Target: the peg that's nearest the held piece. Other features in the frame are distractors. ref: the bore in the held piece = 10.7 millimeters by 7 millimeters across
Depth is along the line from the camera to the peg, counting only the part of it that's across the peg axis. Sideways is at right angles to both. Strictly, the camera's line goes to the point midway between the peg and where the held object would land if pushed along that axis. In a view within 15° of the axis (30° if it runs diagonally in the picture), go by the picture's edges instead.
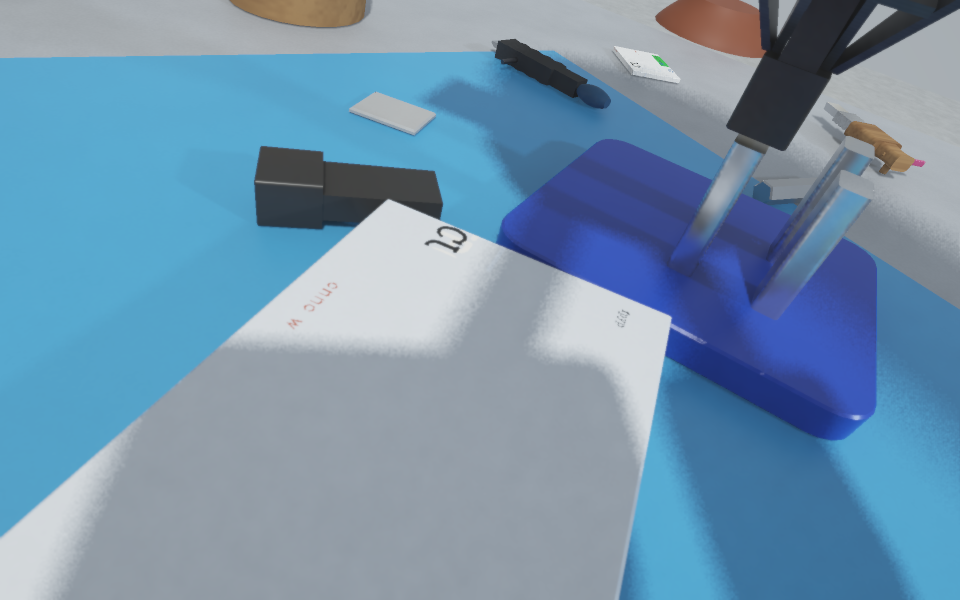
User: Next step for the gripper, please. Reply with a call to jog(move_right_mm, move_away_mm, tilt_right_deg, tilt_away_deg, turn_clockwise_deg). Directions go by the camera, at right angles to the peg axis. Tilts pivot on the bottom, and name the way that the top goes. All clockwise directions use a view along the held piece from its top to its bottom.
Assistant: jog(0.0, -0.1, 0, 0, 0)

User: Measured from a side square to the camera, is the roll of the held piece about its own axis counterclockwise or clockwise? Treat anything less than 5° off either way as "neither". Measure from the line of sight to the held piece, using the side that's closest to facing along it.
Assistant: neither

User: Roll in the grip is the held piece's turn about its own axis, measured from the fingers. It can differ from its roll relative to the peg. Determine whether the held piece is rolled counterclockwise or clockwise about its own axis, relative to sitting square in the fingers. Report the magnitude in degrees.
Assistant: Clockwise, 5°

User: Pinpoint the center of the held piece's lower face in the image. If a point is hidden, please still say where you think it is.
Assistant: [760, 129]

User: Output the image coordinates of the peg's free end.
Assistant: [753, 141]

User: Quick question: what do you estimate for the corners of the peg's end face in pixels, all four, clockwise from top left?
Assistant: [742, 127], [772, 140], [765, 155], [733, 141]

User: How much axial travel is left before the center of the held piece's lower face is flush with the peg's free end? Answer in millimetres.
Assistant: 2 mm

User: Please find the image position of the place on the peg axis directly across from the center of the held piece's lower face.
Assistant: [759, 129]
